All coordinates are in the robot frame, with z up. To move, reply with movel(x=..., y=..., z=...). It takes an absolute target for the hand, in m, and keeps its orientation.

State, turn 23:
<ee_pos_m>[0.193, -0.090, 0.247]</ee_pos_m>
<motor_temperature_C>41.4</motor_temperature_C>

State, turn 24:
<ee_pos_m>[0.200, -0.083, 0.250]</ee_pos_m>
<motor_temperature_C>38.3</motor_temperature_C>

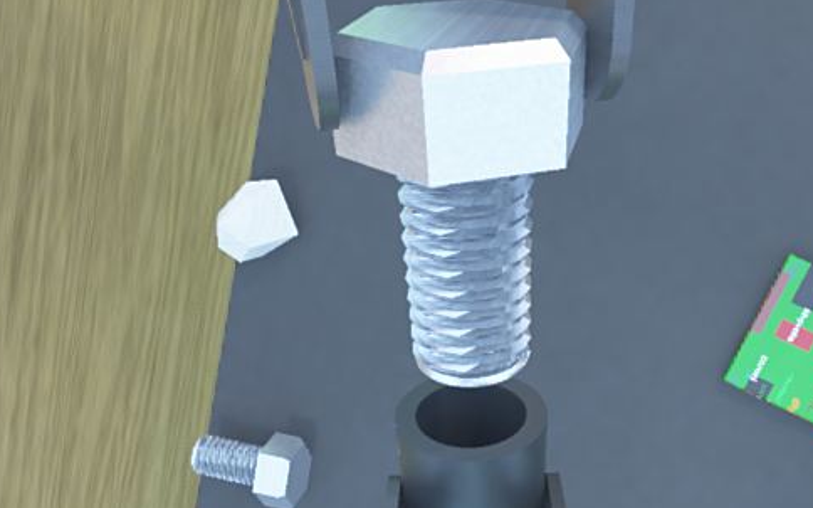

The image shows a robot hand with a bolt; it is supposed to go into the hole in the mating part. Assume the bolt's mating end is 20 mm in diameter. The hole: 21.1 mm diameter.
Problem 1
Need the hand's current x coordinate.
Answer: 0.200
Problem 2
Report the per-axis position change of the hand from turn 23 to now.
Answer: [0.007, 0.007, 0.003]
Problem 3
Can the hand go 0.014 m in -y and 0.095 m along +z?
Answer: movel(x=0.200, y=-0.097, z=0.345)
